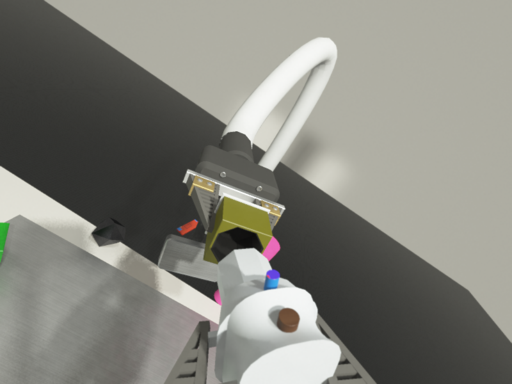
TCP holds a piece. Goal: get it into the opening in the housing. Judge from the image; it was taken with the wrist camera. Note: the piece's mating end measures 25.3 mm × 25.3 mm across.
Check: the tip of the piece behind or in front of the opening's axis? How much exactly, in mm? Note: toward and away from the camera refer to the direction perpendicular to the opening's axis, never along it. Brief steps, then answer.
Leading end at (241, 267), opening at (237, 248)
Gap along the axis ≈ 29.0 mm
Pushed straight in, it lands at (240, 234)
Its miss has a component of 14.7 px toward the viewer
Scale that way ≈ 1.32 px/mm
Offset = 14.7 / 1.32 = 11.1 mm
So: 11.1 mm in front
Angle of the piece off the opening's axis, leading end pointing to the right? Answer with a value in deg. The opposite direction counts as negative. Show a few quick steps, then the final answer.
Leading end at (241, 267)
50 mm back along its center line: (272, 365)
If it were straight, that would be at (245, 367)
The difference has a component of 28.2 px to the right
At about 2.84 px/mm, that's 28.2 / 2.84 = 9.9 mm
Its rear end leans asin(9.9 / 50) = 11° that way, so its leading end points to the left
So: -11
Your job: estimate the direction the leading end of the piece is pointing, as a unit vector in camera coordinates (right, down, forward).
[-0.27, -0.47, 0.84]
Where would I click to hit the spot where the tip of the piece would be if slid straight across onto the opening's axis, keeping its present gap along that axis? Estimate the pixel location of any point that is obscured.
(237, 283)
